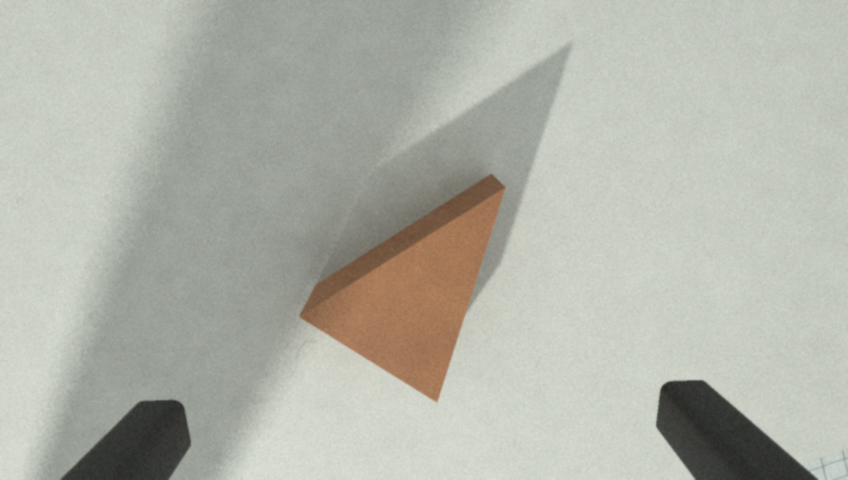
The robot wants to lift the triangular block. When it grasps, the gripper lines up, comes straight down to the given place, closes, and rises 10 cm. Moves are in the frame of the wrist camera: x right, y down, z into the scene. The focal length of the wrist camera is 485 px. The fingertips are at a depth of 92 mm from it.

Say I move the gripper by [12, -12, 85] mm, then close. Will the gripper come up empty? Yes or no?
Yes

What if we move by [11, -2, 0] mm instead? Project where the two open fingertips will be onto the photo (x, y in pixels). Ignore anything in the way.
[244, 414] and [712, 397]

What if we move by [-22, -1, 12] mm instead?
[111, 401] and [526, 385]

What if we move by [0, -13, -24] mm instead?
[105, 399] and [743, 375]

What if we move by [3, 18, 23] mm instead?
[246, 465] and [622, 450]
